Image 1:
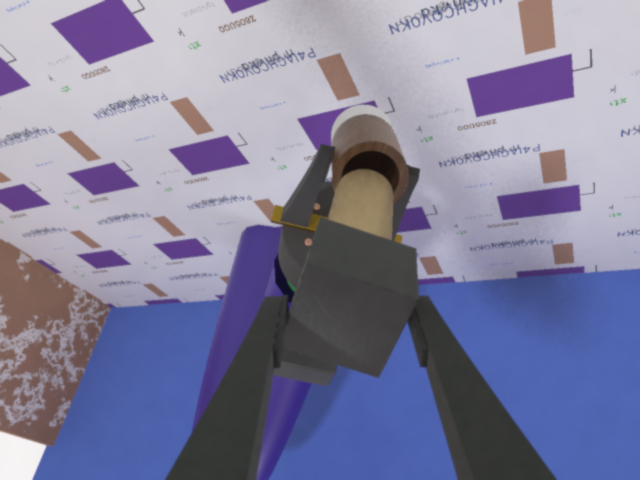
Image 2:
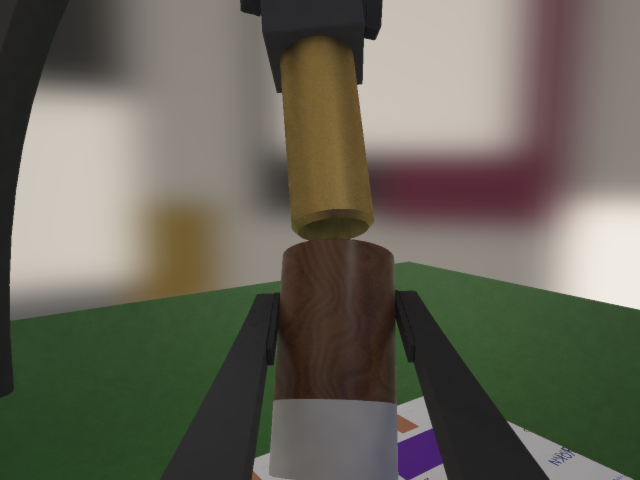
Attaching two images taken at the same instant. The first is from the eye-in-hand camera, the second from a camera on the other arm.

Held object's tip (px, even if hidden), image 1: (364, 194)
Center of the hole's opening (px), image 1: (370, 178)
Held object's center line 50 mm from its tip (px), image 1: (356, 249)
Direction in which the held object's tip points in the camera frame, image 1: [0.13, -0.49, 0.86]
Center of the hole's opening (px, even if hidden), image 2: (338, 257)
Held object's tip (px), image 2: (333, 230)
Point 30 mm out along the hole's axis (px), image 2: (340, 175)
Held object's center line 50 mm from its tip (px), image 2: (320, 96)
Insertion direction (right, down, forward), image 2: [-0.03, 0.93, -0.35]
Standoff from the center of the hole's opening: 7 mm
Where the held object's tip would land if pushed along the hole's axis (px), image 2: (333, 252)
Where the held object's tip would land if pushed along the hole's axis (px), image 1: (363, 188)
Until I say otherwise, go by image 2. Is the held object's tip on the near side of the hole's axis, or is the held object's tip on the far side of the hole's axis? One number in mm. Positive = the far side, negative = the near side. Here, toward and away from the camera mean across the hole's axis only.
-6
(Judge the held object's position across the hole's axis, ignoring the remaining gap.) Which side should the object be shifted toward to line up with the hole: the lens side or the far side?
the far side
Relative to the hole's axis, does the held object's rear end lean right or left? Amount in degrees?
Left, 7°
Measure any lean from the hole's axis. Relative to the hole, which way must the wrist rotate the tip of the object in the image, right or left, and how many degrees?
Left, 7 degrees
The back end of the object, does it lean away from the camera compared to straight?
No
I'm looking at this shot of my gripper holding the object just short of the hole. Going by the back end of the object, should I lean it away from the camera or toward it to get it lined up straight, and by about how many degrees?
Away from the camera, 2°
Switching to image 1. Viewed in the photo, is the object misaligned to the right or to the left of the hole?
Left
